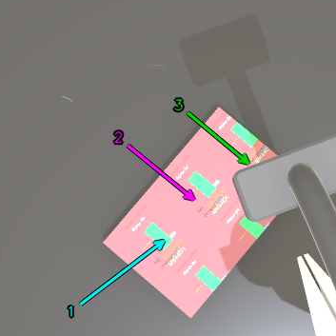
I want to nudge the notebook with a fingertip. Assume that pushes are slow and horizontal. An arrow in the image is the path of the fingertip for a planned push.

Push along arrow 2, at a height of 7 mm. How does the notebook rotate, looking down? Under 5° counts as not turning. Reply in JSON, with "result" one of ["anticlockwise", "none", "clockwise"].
{"result": "none"}
